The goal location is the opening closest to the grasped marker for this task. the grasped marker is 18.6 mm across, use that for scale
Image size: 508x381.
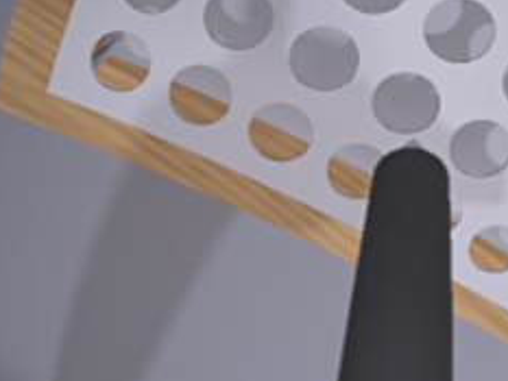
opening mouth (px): [406, 103]
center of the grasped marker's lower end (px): [414, 141]
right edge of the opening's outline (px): [440, 101]
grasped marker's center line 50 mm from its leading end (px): [406, 246]
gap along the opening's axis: 14.4 mm
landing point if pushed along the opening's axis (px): [412, 122]
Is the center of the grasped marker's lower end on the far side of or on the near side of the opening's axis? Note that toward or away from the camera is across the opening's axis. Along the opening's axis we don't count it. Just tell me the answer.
far side
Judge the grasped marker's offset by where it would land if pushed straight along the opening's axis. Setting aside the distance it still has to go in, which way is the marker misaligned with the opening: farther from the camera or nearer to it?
Farther
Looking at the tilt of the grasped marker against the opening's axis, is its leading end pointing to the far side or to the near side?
near side
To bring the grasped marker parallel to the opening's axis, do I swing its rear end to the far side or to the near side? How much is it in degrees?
near side, 2°
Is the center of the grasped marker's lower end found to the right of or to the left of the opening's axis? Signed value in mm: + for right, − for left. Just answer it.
1.4
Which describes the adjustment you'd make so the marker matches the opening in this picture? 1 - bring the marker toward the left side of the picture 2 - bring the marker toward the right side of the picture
1
